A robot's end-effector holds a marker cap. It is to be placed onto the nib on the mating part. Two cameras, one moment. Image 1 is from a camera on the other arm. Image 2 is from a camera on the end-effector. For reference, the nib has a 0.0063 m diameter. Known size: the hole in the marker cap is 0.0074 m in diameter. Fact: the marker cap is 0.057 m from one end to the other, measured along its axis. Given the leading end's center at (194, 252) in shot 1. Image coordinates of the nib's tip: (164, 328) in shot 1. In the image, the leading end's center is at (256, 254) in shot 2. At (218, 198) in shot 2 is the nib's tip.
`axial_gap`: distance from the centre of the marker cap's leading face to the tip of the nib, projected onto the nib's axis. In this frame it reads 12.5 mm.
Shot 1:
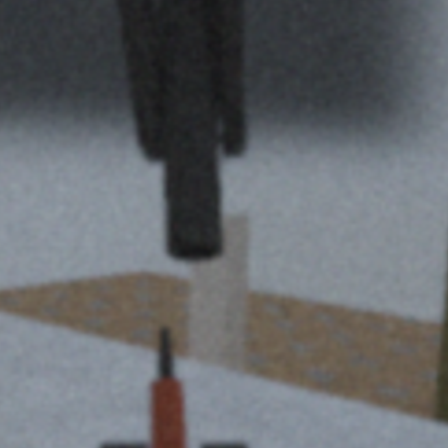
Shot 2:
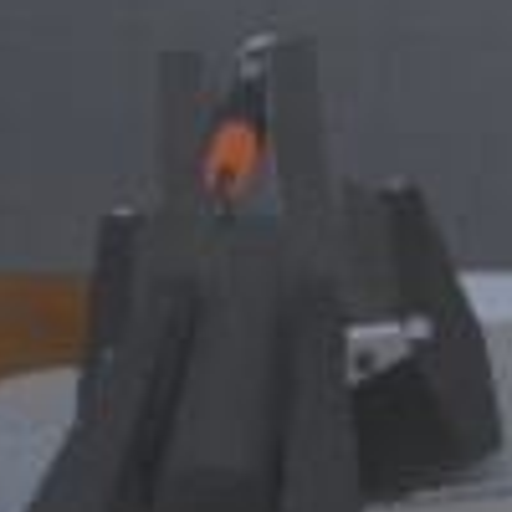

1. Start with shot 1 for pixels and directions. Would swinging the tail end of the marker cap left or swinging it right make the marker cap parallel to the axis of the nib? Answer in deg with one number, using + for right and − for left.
-1
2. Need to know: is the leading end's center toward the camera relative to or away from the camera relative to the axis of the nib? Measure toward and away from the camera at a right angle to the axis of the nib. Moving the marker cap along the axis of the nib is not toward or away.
Toward
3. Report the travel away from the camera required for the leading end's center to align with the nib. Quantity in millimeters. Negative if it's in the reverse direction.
3
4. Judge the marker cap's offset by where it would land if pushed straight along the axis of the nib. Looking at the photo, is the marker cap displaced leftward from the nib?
No
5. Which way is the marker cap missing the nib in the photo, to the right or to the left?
It's missing it to the right.
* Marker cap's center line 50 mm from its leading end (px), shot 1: (187, 3)
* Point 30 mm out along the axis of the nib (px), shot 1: (158, 170)
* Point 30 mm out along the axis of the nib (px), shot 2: (188, 290)
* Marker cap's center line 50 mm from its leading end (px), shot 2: (219, 476)
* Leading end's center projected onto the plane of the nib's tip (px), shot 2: (264, 218)
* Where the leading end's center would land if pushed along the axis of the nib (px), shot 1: (197, 321)
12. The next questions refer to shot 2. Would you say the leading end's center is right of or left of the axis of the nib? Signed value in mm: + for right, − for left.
7
